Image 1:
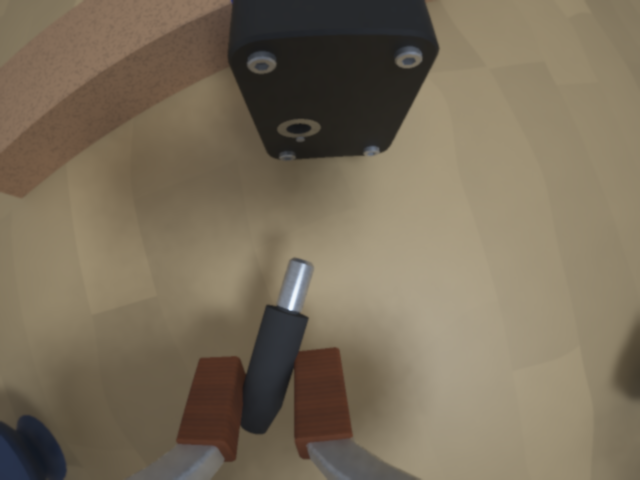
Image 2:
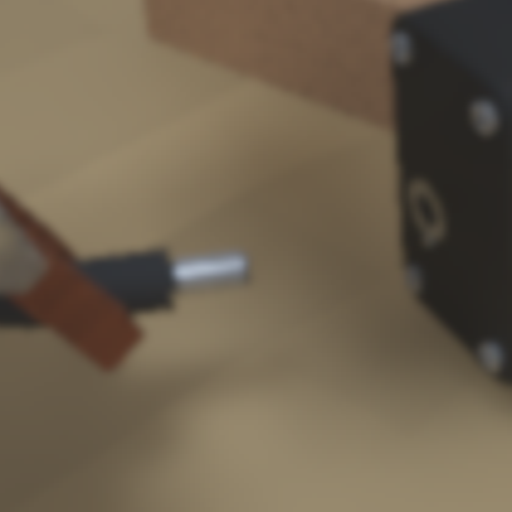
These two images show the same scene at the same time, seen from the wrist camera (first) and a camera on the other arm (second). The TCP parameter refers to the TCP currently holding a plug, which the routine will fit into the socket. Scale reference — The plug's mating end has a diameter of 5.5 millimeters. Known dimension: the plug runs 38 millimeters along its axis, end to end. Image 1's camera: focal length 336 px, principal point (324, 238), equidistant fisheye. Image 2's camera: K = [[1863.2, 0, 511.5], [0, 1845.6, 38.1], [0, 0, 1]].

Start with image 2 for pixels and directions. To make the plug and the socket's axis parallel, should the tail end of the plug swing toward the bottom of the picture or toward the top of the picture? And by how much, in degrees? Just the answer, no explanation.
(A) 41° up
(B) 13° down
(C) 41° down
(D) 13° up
B
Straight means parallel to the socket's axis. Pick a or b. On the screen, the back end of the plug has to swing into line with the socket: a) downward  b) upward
a
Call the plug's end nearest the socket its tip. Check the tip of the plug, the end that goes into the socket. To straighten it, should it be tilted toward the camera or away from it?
Away from it
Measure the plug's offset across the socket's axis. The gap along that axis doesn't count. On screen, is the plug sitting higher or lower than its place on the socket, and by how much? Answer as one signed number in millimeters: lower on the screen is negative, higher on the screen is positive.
+1.3 mm
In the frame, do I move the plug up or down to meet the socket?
down
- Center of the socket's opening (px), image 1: (298, 128)
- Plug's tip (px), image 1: (303, 260)
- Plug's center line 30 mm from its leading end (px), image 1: (262, 394)
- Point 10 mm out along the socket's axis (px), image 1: (301, 170)
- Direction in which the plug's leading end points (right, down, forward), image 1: [0.29, -0.95, 0.12]
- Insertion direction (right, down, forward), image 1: [-0.07, -0.99, 0.11]
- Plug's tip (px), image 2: (248, 268)
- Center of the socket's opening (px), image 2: (426, 210)
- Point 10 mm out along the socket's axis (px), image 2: (369, 232)
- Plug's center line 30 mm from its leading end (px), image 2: (35, 296)
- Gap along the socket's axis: 29.4 mm
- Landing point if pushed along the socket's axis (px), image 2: (424, 202)
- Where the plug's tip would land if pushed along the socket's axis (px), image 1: (295, 126)
